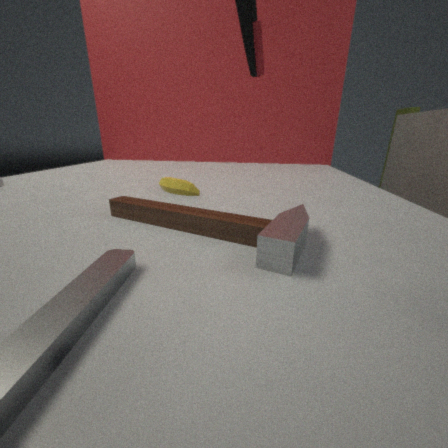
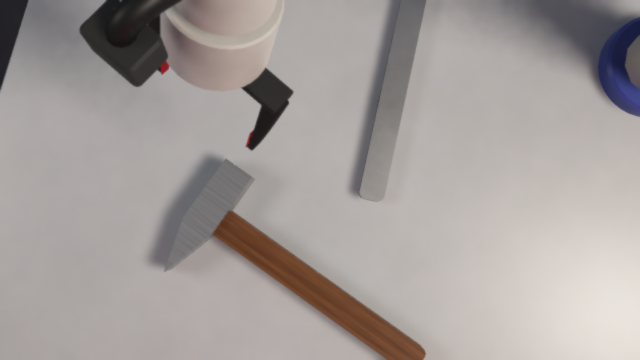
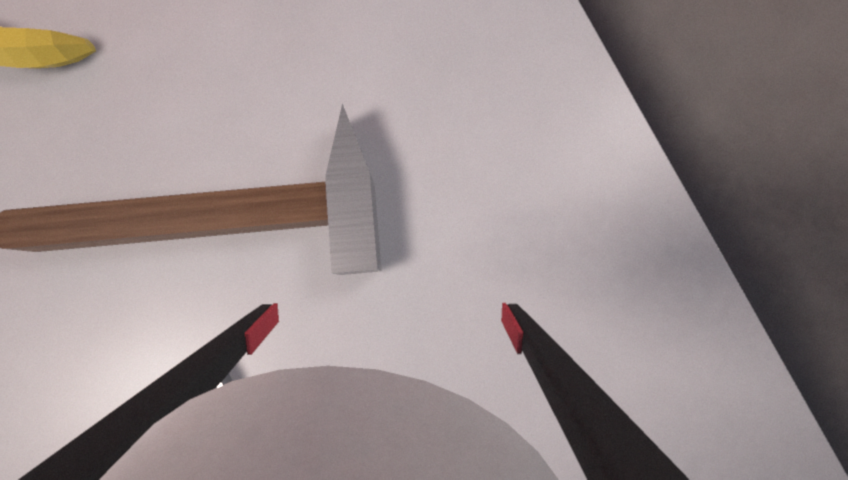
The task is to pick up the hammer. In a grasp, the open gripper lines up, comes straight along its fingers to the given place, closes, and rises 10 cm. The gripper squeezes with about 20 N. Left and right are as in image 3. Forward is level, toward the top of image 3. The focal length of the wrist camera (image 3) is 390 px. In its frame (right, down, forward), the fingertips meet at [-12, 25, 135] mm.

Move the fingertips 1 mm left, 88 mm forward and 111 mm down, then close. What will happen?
A finger hits the hammer on the way in.
